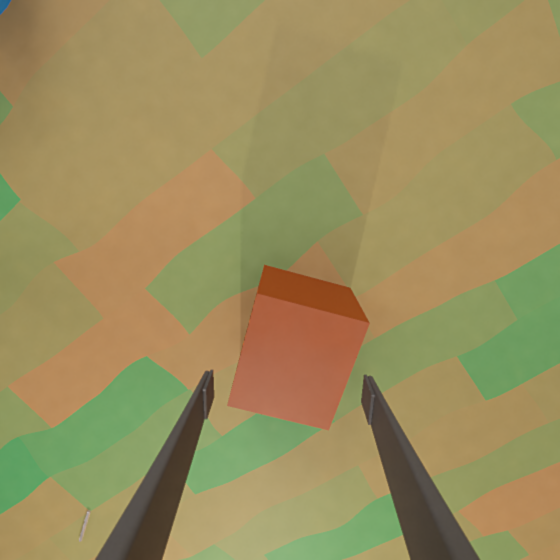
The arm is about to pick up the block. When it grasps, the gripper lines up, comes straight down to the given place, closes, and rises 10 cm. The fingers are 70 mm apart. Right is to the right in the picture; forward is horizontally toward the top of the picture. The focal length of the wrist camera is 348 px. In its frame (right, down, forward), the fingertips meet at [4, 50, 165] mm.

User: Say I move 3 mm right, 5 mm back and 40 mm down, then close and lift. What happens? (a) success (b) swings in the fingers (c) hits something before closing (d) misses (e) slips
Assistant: a

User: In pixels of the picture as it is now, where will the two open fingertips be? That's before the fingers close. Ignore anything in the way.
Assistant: [233, 350] and [352, 354]

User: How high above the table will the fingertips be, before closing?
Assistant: 40 mm

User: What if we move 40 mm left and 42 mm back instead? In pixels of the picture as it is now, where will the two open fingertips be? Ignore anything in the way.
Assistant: [140, 453] and [277, 457]

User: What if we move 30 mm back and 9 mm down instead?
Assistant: [220, 421] and [354, 426]

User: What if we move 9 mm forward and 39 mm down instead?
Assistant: [226, 329] and [349, 333]

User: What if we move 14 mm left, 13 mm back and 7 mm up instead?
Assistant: [182, 415] and [332, 420]
